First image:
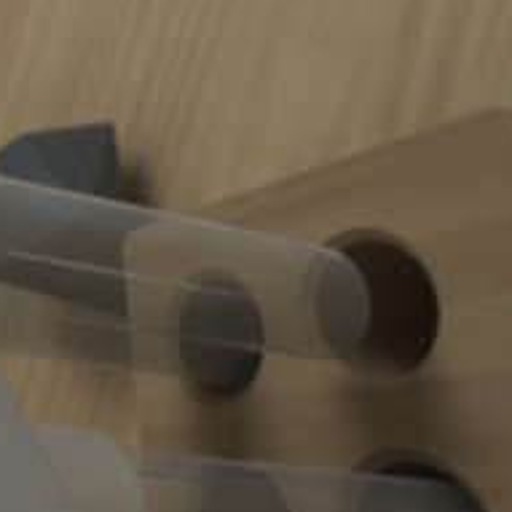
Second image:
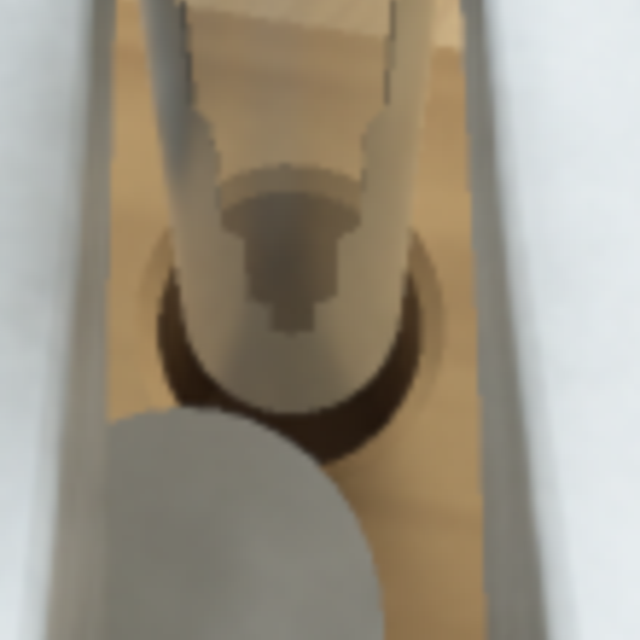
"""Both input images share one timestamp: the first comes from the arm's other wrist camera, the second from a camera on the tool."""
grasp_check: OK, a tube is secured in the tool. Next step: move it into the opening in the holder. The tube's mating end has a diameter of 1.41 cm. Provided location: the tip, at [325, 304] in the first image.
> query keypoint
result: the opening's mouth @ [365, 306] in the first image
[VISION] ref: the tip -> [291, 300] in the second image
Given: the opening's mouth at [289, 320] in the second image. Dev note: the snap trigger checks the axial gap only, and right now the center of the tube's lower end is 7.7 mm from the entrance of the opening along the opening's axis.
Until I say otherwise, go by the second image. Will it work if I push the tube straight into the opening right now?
Yes. It's lined up and straight, so push it straight in.
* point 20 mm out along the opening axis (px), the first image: [250, 284]
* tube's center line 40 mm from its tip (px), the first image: [69, 255]
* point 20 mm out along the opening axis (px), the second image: [289, 228]
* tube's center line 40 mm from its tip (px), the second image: [289, 76]
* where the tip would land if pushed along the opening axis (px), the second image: [292, 332]
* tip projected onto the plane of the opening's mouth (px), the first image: [368, 312]
